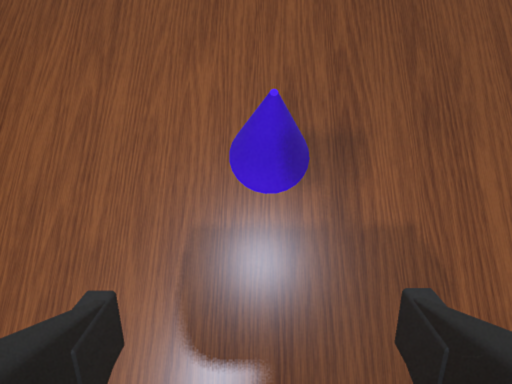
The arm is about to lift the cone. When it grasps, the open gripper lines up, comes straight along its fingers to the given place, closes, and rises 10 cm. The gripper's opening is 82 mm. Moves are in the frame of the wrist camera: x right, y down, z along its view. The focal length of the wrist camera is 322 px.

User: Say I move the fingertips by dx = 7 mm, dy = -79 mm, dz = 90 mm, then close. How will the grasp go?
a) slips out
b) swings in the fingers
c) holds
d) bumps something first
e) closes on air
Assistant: c
